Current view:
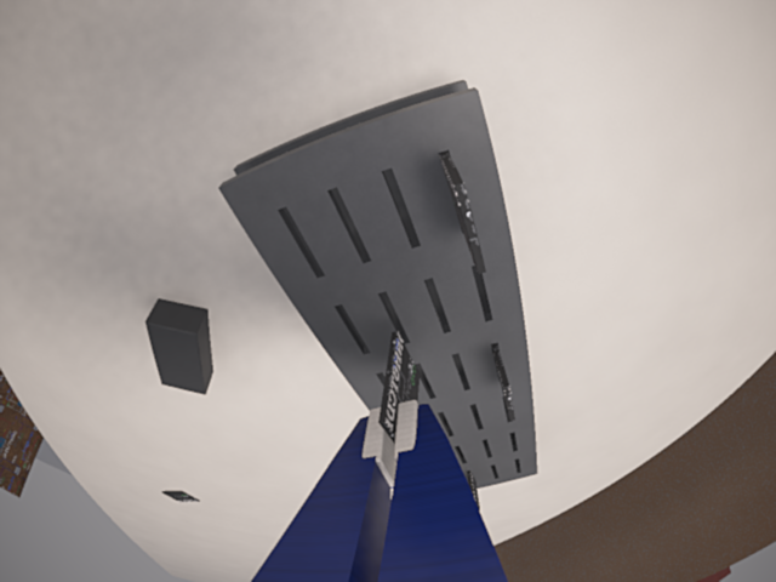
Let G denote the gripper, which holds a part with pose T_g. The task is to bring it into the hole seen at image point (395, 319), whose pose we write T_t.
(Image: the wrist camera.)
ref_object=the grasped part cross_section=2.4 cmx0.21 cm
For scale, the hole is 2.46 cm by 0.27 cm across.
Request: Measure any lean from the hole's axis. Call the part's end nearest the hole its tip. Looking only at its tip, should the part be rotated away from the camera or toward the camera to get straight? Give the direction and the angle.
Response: Away from the camera, 2.1°
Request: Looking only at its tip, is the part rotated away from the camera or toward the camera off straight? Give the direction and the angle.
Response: Toward the camera, 2.1°
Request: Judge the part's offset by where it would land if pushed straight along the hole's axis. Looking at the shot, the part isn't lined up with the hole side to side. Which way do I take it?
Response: Left
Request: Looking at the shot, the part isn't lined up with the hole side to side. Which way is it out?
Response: Right
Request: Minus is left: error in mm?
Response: 3.0 mm
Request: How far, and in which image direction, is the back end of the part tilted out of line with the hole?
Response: 8.6° to the left
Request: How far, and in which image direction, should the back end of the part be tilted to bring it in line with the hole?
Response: 8.6° to the right
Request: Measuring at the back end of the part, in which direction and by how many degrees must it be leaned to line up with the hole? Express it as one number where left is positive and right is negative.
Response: -8.6°
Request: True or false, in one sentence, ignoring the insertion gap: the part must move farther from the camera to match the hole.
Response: False, it must not move farther from the camera.
